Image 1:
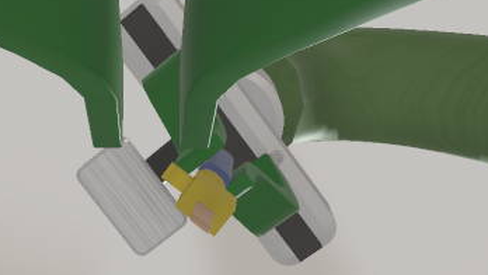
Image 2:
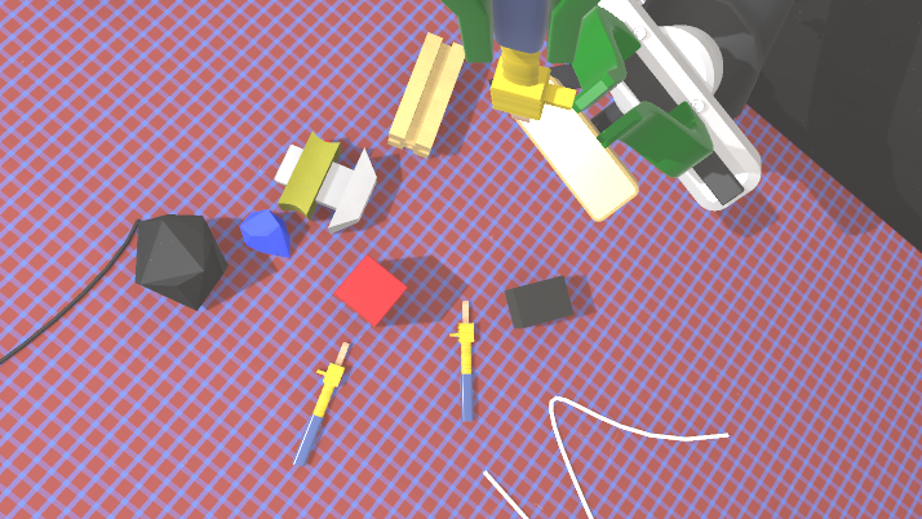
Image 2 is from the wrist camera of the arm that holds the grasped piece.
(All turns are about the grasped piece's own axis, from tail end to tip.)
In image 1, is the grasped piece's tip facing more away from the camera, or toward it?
Toward

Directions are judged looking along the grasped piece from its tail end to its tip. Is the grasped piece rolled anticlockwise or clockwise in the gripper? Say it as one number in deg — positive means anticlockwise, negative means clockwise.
-15

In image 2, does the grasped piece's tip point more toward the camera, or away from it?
Away
